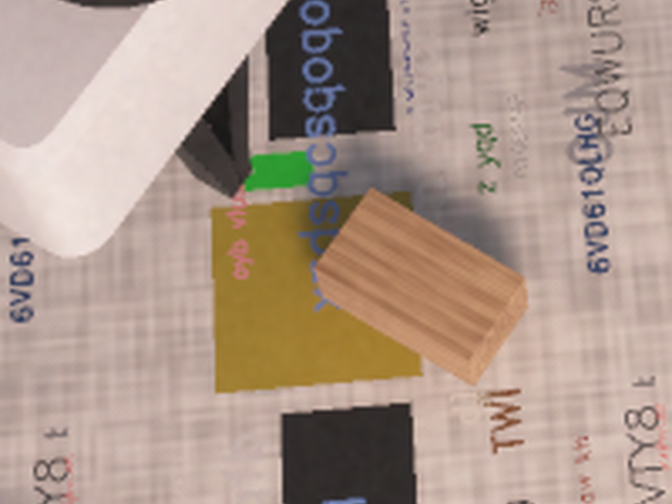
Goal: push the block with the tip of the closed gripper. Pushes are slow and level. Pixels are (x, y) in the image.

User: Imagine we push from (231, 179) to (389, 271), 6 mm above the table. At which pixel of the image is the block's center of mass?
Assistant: (422, 287)

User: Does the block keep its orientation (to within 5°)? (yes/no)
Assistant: yes
